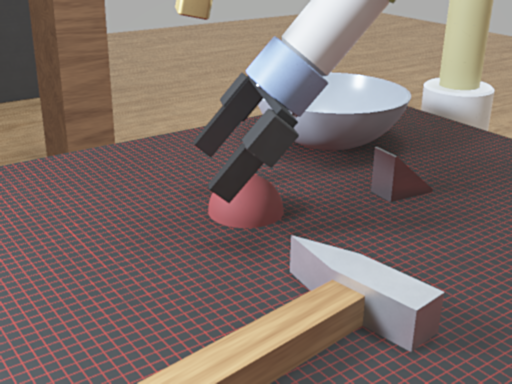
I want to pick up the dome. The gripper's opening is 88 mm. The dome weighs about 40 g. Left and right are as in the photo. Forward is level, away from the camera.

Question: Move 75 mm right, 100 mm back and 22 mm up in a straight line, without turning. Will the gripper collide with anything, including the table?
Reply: No.
